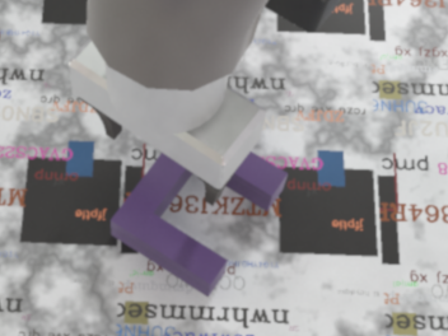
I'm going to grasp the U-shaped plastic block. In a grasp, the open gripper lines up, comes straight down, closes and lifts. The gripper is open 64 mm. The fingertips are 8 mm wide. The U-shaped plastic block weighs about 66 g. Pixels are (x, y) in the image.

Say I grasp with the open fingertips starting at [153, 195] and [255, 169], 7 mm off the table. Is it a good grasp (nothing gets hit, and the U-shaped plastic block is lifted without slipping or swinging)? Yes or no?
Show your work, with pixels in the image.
Way in: a finger hits the U-shaped plastic block at [147, 191].
Answer: No
